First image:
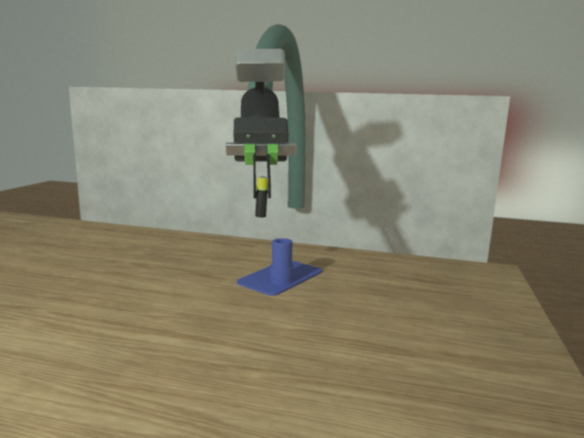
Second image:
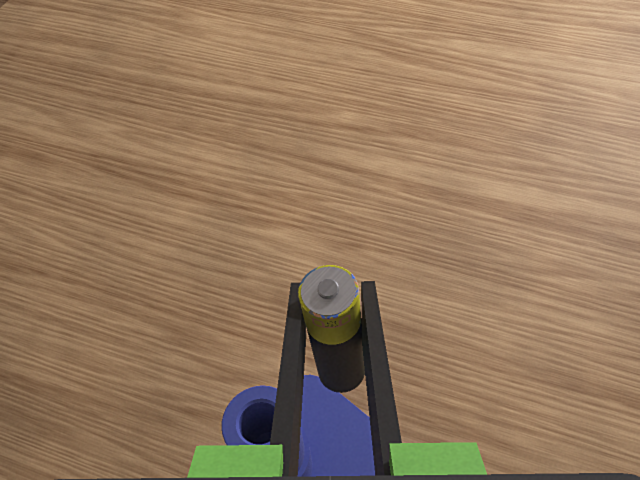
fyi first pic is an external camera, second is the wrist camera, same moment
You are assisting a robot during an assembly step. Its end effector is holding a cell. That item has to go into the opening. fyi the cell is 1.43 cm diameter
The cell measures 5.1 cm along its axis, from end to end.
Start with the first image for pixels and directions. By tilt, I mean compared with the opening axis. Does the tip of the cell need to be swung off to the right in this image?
Yes.

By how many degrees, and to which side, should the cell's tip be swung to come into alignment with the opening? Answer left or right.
3 degrees, right

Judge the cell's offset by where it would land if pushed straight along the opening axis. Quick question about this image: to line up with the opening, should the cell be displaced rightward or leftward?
It should be displaced rightward.

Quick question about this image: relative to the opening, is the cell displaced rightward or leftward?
It's displaced leftward.

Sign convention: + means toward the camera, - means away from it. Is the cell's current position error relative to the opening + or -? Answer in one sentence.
The error is +.

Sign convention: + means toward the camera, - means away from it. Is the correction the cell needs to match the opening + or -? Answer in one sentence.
The correction is -.

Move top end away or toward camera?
toward

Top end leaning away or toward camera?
away

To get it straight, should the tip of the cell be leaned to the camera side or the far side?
Lean it 2° to the far side.
